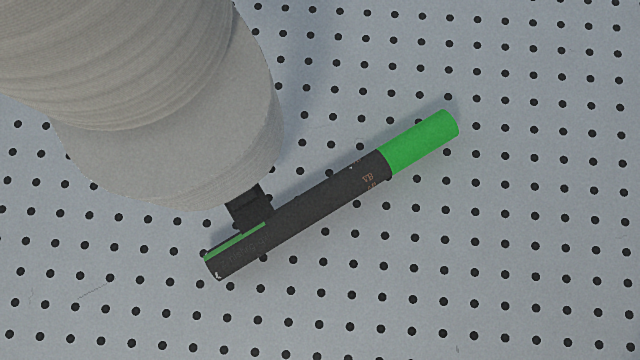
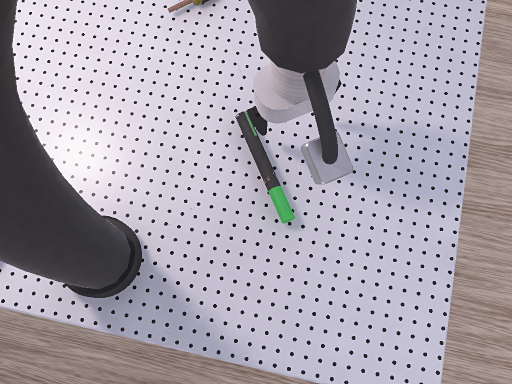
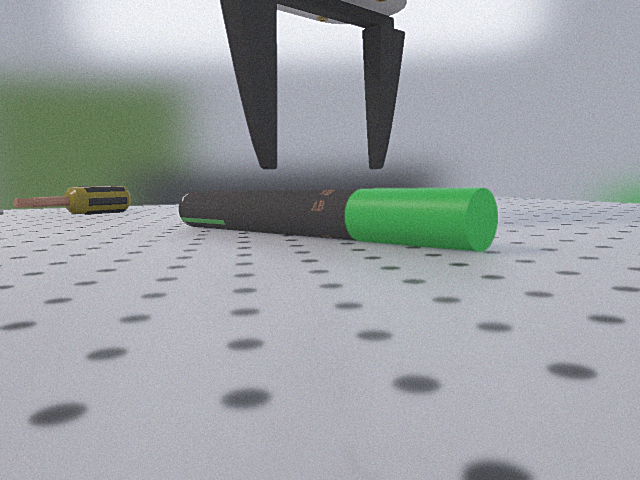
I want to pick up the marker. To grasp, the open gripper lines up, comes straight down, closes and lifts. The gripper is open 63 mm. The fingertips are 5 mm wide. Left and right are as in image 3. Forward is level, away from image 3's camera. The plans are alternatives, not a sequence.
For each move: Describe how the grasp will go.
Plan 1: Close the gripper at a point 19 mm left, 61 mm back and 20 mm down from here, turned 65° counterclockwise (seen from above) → A finger hits the marker on the way in.
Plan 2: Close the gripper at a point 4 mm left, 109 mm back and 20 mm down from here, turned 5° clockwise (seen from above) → A finger hits the marker on the way in.
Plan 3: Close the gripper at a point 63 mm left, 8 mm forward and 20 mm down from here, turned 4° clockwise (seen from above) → The fingers miss it, and close on air.
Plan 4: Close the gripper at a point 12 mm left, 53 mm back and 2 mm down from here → The fingers miss it, and close on air.
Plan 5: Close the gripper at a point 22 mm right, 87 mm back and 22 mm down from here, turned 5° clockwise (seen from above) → It's held firmly, and lifts cleanly.
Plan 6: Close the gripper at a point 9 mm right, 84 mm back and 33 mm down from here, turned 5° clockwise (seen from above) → A finger hits the table on the way in.
